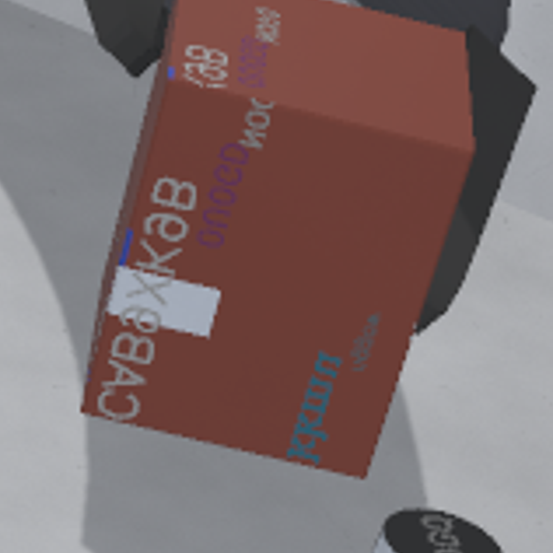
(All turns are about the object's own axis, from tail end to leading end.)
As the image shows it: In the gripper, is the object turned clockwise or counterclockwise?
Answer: counterclockwise
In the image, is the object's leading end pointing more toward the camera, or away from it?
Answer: toward
